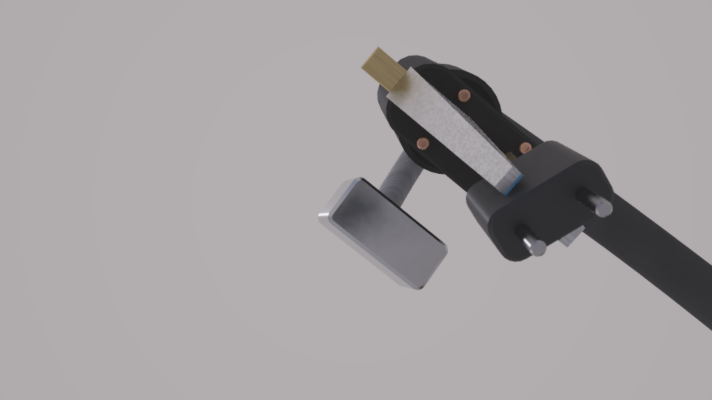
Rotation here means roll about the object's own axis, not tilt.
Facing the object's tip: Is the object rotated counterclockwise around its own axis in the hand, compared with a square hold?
no

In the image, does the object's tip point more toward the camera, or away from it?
toward

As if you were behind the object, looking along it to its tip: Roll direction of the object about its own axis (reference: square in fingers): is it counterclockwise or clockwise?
counterclockwise

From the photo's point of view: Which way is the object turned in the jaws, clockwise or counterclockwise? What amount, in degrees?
clockwise, 18°

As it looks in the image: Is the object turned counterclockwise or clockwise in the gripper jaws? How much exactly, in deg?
clockwise, 18°
